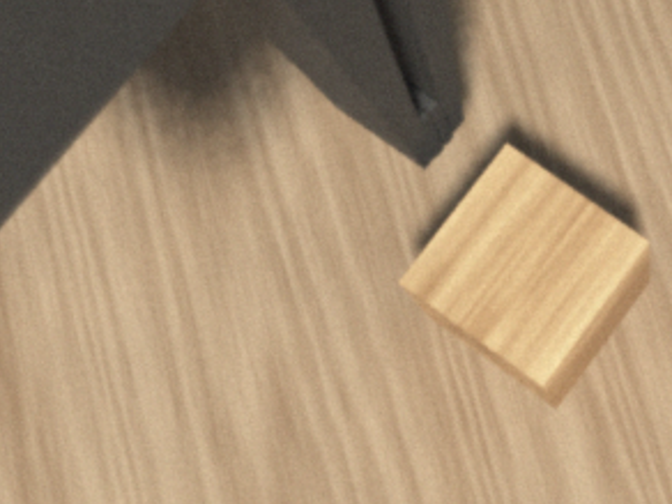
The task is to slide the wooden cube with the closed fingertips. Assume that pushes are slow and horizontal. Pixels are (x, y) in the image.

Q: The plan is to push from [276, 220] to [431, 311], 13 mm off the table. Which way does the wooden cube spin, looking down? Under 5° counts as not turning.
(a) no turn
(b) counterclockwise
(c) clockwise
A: b
